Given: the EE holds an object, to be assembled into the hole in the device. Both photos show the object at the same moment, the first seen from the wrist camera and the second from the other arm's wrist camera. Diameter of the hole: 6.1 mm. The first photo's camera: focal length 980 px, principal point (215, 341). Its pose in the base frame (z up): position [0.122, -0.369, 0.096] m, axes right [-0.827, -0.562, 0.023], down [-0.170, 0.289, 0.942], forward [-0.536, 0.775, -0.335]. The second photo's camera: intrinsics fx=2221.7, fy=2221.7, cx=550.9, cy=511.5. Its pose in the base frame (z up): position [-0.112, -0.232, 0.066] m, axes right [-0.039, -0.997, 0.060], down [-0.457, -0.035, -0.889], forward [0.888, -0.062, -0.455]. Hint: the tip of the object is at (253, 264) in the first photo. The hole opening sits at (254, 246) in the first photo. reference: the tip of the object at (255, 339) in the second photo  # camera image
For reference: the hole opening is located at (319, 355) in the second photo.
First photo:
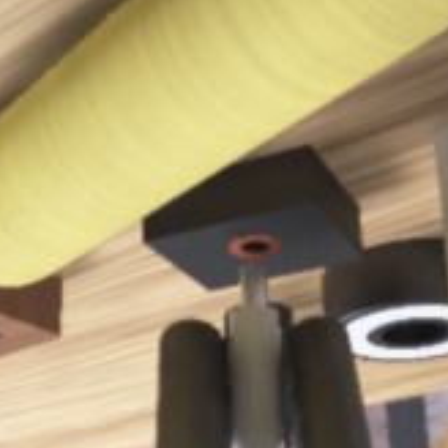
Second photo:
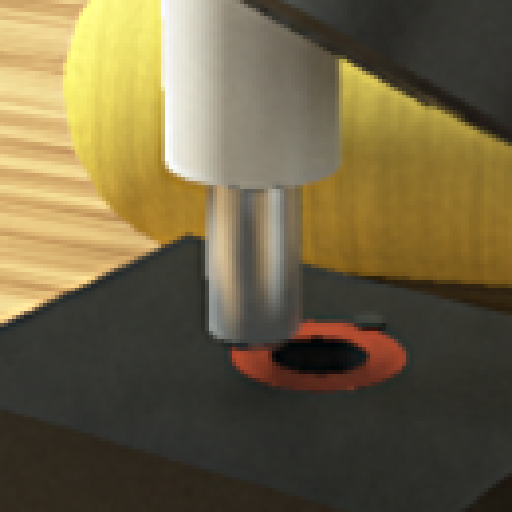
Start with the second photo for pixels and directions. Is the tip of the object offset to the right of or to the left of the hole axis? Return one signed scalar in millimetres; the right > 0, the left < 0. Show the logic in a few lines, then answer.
Tip at (255, 339), hole at (319, 355)
Gap along the axis ≈ 1.9 mm
Pushed straight in, it lands at (255, 368)
Its miss has a component of 63.9 px to the left
Scale that way ≈ 16.6 px/mm
Offset = 63.9 / 16.6 = 3.8 mm
Answer: -3.8
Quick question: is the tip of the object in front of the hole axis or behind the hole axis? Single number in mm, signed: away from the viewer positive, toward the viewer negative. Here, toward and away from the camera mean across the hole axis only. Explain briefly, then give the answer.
The second photo: tip at (255, 339), hole at (319, 355)
The first photo: tip at (253, 264), hole at (254, 246)
Let g be the gap along the axis, d the offset away from the second photo's camera, and s the offset to the right in the second photo
s ≈ -3.9 mm
In the second photo it looks 0.9 mm out along the axis: 0.92 g + 0.4 d + 0.01 s = 0.9
In the first photo it looks -0.5 mm across the axis (right is positive): -0.83 d + 0.55 s = -0.5
Solving: g = 1.9 mm, d = -2.0 mm
Answer: -2.0
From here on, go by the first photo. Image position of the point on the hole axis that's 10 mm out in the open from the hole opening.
(256, 292)
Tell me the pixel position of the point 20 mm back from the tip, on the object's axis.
(254, 356)
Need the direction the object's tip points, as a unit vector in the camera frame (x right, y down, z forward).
[0.00, -0.94, 0.34]
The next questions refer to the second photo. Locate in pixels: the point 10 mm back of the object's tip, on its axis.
(253, 178)
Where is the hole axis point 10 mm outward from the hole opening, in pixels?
(321, 200)
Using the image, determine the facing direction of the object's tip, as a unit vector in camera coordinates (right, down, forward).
[-0.05, 0.90, 0.44]
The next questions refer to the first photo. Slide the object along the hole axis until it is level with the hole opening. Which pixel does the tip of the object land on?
(253, 255)
